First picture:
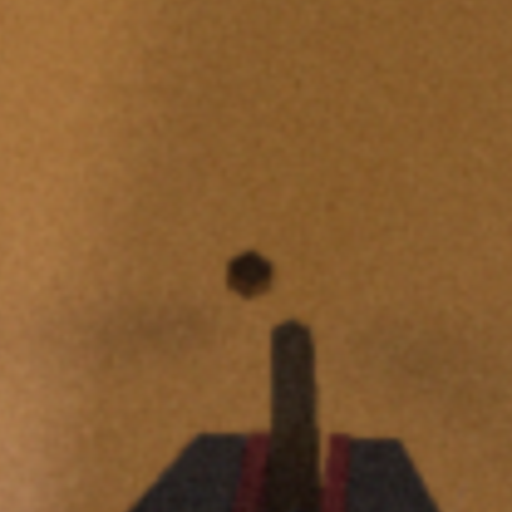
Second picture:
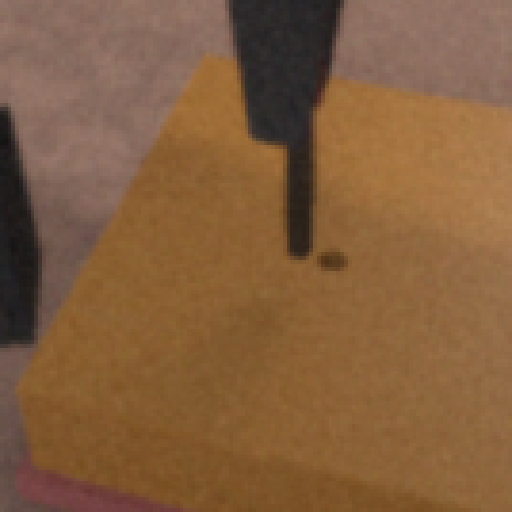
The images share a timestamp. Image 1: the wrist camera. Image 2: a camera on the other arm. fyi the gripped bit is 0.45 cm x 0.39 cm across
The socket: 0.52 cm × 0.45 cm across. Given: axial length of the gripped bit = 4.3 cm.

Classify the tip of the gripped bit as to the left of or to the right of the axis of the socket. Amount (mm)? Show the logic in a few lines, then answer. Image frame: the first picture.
Tip at (291, 339), socket at (249, 275)
Gap along the axis ≈ 5.4 mm
Pushed straight in, it lands at (294, 322)
Its miss has a component of 54.2 px right
Scale that way ≈ 10.49 px/mm
Offset = 54.2 / 10.49 = 5.2 mm
Answer: 5.2 mm right
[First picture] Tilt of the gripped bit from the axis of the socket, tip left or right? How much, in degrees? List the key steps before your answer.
Tip at (291, 339)
30 mm back along its center line: (294, 467)
If it were straight, that would be at (272, 458)
The difference has a component of 23.8 px right
At about 13.04 px/mm, that's 23.8 / 13.04 = 1.8 mm
Its back end leans asin(1.8 / 30) = 3° that way, so its tip points left
Answer: 3 degrees left
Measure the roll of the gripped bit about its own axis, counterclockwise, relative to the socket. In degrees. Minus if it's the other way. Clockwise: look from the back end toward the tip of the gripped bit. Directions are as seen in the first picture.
2
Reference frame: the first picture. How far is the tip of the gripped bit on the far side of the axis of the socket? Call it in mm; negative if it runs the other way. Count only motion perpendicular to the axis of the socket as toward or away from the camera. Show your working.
The first picture: tip at (291, 339), socket at (249, 275)
The second picture: tip at (299, 250), socket at (332, 260)
Let g be the gap along the axis, d the offset away from the first picture's camera, and s the offset to the right in the first picture
s ≈ 5.2 mm
In the first picture it looks 4.8 mm out along the axis: 0.28 g + 0.96 d - 0.05 s = 4.8
In the second picture it looks 1.2 mm out along the axis: 0.7 g + 0.24 d - 0.67 s = 1.2
Solving: g = 5.4 mm, d = 3.7 mm
Answer: 3.7
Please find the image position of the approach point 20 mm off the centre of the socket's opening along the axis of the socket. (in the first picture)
(232, 338)
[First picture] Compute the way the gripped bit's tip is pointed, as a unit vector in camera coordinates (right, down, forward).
[-0.02, -0.44, 0.90]
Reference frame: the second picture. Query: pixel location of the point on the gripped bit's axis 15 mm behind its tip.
(299, 183)
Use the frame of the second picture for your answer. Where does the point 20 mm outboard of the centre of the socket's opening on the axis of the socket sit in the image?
(339, 168)
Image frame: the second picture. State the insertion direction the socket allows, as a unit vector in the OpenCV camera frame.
[0.03, 0.70, 0.71]
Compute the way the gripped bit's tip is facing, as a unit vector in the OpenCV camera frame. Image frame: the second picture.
[0.07, 0.67, 0.74]
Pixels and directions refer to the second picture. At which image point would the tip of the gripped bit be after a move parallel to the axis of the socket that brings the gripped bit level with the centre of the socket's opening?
(298, 274)
